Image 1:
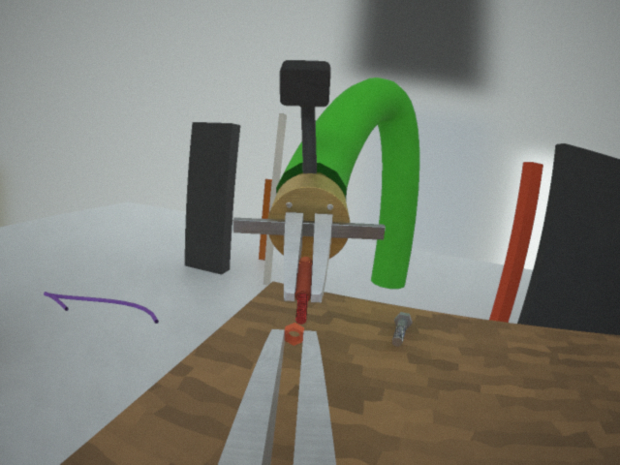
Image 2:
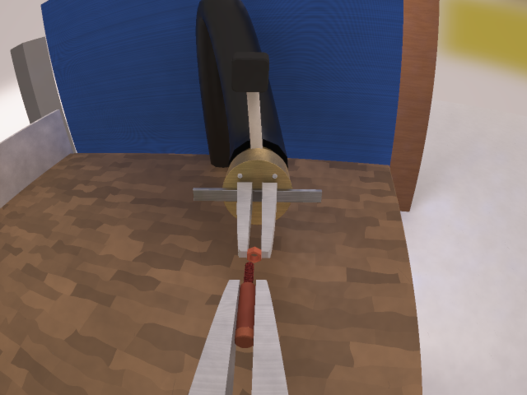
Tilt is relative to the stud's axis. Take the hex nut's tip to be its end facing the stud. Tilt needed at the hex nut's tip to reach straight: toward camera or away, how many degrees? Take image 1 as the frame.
Toward, 7°
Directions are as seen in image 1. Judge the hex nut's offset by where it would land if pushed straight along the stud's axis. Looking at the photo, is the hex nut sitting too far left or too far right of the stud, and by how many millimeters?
Too far left, 3 mm
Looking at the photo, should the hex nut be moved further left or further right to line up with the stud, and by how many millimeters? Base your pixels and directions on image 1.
Further right, 3 mm
